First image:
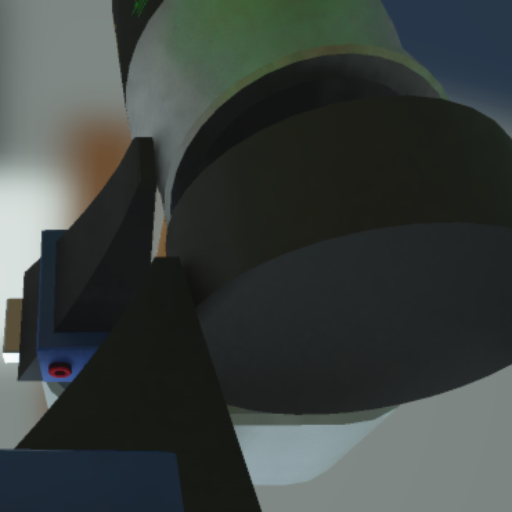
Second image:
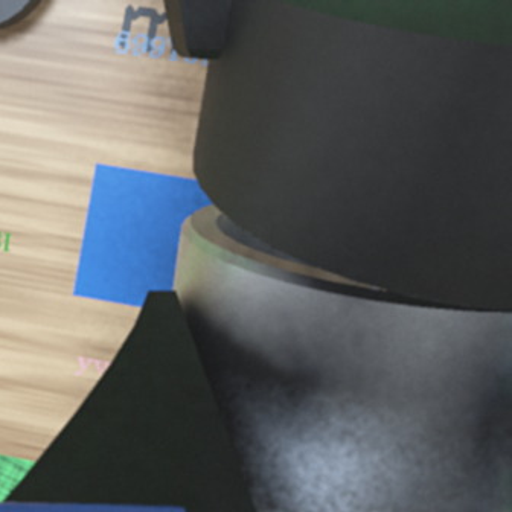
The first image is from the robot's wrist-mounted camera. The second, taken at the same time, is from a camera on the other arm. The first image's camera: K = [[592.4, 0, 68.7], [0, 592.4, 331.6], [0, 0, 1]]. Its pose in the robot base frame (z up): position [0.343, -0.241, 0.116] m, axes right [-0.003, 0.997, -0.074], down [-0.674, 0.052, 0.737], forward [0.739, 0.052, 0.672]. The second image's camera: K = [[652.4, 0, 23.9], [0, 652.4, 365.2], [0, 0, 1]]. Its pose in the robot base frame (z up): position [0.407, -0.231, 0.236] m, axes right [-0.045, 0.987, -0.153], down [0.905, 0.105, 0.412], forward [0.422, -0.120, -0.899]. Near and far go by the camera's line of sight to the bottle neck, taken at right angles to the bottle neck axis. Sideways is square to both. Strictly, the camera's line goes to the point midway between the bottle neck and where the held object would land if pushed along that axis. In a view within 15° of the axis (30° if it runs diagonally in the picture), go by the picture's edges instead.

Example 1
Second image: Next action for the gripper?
Swing the gripped cap's tail end 5.6 degrees to the left and 14.2 degrees further from the camera, pivoting on its leading end. Move the gripped cap 2.6 mm to the left and 1.1 mm further from the camera. Then slide it straight on.
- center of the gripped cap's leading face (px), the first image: (327, 230)
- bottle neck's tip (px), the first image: (305, 194)
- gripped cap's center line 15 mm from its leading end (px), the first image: (349, 318)
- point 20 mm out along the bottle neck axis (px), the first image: (349, 277)
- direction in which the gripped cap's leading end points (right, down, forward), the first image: [0.03, -0.86, 0.51]
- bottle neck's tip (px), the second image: (374, 235)
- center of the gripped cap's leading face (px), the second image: (417, 180)
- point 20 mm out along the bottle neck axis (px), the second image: (428, 36)
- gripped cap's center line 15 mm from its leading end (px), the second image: (482, 23)
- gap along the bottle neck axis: 6.6 mm
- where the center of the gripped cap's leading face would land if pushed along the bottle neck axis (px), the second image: (399, 241)
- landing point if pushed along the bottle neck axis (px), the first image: (314, 206)
